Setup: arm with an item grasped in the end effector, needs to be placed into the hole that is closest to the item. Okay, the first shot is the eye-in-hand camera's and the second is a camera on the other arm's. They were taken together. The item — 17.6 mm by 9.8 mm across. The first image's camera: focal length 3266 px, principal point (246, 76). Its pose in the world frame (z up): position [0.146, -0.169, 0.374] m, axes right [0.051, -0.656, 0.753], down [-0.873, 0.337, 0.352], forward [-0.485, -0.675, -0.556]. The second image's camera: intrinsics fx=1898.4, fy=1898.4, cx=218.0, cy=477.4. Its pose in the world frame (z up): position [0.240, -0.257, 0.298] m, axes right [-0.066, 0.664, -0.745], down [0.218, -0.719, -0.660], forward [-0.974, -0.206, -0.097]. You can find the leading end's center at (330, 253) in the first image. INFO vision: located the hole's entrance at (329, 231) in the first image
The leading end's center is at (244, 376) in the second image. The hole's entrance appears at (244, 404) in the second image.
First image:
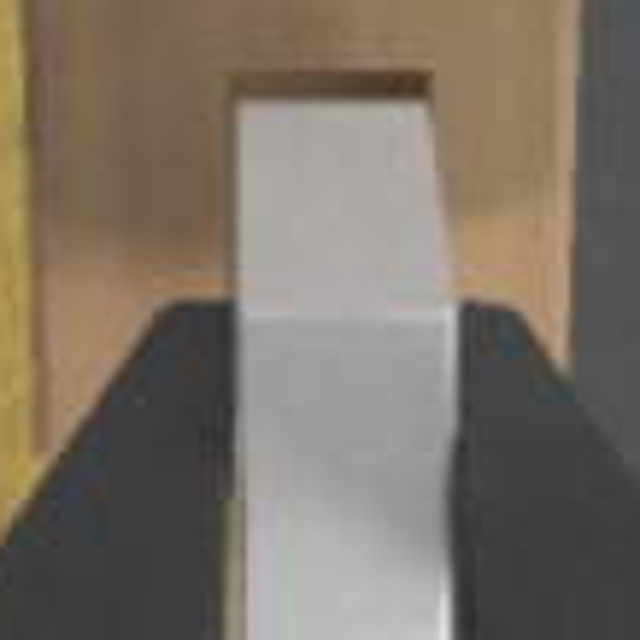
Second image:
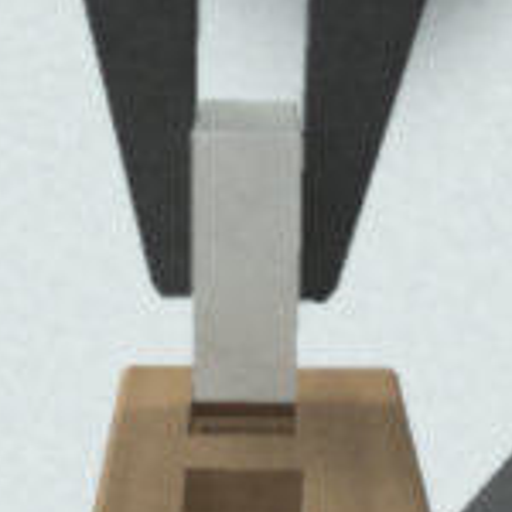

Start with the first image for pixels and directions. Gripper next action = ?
It's lined up and straight, so guide it straight in.
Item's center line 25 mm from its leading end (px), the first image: (345, 475)
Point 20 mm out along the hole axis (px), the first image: (340, 398)
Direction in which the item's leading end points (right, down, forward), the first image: [0.00, -0.36, 0.93]
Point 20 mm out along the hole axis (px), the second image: (246, 207)
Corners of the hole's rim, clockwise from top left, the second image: (192, 376), (296, 377), (300, 436), (187, 435)
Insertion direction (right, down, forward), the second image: [0.00, 0.94, 0.35]
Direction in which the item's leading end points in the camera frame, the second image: [-0.01, 0.94, 0.35]
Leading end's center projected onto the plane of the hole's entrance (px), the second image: (244, 405)
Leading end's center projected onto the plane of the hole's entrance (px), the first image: (329, 230)
